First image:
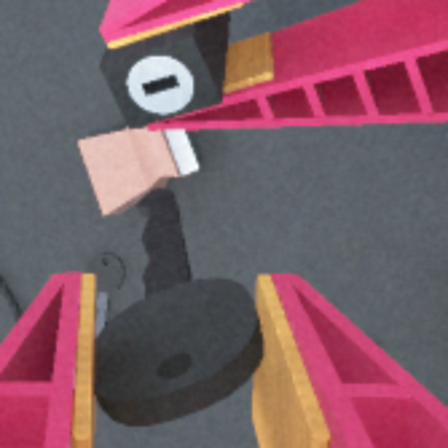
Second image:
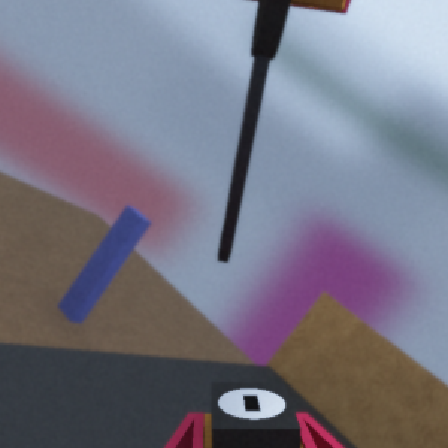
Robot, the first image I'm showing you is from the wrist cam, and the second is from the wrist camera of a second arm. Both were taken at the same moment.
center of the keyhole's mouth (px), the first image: (160, 85)
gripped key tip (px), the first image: (155, 195)
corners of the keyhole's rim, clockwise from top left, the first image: (140, 84), (175, 73), (180, 85), (146, 96)
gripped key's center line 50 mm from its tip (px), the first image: (181, 388)
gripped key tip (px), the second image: (222, 260)
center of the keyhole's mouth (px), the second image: (251, 403)
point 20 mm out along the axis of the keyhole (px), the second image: (253, 296)
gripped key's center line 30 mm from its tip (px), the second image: (258, 76)
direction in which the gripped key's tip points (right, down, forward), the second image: [-0.16, 0.90, 0.41]
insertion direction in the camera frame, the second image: [0.00, 0.99, 0.17]
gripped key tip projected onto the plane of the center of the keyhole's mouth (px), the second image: (221, 403)
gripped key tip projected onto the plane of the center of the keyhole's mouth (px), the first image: (172, 108)
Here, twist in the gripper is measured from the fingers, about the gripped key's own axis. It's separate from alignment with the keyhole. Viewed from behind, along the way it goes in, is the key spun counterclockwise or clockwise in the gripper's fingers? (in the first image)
counterclockwise
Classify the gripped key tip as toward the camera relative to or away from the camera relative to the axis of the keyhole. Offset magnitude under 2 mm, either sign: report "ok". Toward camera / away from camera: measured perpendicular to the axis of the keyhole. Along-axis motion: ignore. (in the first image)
away
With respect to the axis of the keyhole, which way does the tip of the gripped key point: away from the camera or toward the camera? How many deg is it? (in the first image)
away, 16°
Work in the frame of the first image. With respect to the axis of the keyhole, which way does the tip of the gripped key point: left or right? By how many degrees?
left, 7°
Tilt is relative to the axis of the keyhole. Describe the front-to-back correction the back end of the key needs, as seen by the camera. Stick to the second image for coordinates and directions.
Leaning away from the camera
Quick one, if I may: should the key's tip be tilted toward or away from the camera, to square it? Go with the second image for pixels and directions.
Toward
